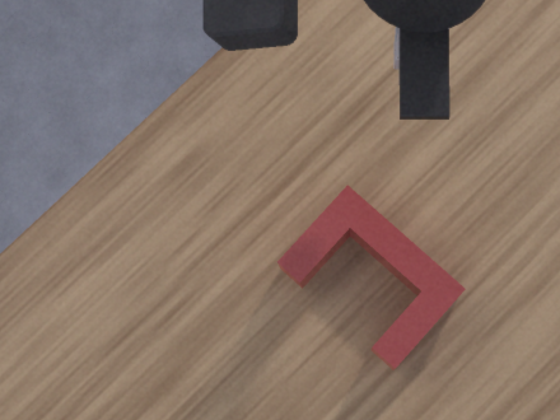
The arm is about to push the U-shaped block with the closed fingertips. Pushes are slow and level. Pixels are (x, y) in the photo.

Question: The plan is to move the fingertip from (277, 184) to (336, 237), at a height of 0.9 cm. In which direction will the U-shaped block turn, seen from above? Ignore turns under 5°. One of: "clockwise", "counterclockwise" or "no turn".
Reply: no turn
